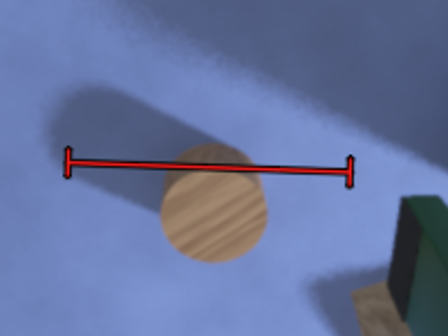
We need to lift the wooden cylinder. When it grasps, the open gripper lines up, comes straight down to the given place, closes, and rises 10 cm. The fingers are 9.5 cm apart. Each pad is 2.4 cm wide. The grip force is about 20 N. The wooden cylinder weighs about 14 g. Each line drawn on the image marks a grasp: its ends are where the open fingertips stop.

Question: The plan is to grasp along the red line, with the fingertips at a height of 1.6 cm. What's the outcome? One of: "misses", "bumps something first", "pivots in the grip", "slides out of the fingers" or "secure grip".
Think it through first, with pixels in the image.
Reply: Open fingertips: [68, 162] and [350, 172]
Way in: clear.
The fingers overlap it by 0.7 cm from their tips.
Width at the pads: 3.4 cm
Once gripped, the pads press on it about 10° from head-on.
Weight: about 14 g
Center of mass: [213, 202], 1.1 cm horizontally from the middle of where it's gripped
The pads can hold that.
Answer: secure grip
